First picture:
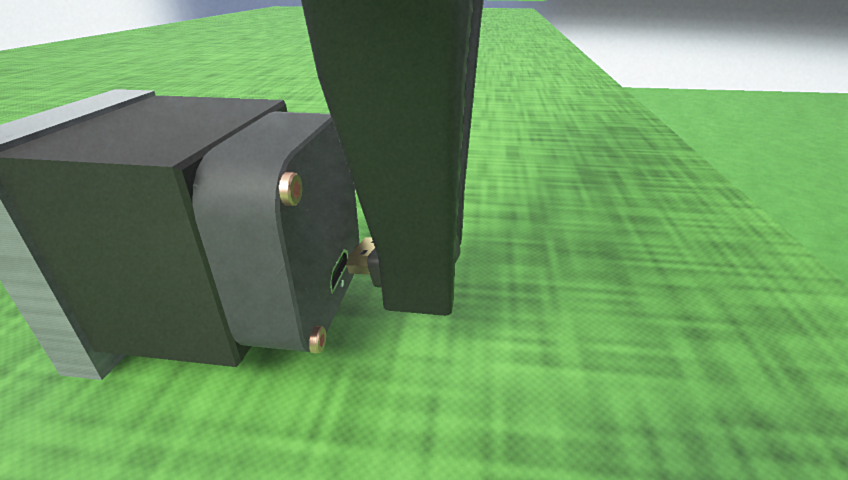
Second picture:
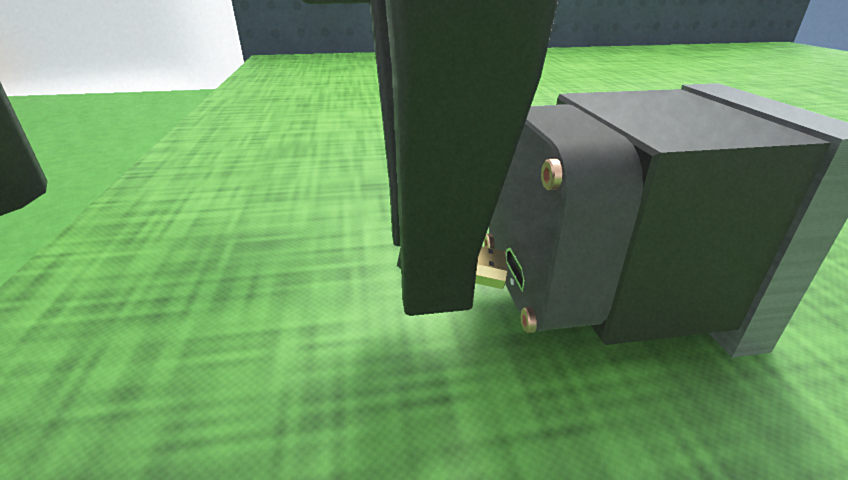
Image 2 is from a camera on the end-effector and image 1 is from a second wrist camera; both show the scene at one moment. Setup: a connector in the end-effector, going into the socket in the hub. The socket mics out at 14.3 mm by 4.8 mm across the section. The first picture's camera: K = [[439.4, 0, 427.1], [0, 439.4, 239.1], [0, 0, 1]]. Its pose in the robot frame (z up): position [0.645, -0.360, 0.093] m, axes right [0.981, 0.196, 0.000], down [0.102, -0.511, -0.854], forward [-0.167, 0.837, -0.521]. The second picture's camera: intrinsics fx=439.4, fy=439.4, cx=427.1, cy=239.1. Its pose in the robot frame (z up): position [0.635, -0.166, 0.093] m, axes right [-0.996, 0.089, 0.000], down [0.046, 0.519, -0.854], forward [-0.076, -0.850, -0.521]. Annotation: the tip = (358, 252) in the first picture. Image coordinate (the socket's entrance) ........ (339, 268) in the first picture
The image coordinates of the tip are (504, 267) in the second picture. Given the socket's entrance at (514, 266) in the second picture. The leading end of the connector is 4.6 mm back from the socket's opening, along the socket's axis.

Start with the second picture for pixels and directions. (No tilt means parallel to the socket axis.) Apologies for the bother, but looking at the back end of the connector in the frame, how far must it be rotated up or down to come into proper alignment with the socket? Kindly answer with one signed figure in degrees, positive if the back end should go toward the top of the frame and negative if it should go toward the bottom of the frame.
-17°
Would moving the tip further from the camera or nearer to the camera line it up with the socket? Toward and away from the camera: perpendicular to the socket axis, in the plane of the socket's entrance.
Further
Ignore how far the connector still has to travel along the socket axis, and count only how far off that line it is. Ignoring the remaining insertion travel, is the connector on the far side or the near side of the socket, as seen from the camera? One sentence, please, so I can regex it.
It is on the near side.
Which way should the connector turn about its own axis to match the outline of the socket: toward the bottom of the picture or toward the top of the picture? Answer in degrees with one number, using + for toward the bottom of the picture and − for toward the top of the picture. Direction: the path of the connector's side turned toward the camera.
0
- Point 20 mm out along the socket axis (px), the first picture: (409, 274)
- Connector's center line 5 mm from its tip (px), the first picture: (373, 253)
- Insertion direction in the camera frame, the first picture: [-0.99, -0.07, 0.12]
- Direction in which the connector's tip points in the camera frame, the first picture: [-0.91, -0.02, 0.41]
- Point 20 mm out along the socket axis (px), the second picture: (445, 272)
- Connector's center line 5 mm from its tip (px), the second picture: (486, 263)
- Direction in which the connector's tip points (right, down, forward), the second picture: [0.98, 0.22, 0.03]
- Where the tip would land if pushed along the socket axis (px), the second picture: (520, 266)
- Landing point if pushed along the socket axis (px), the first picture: (342, 251)
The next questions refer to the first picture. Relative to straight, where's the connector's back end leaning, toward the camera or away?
It's leaning toward the camera.
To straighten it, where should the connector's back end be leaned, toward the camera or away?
It should be leaned away from the camera.
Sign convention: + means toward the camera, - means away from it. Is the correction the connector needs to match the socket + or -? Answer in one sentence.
The correction is +.
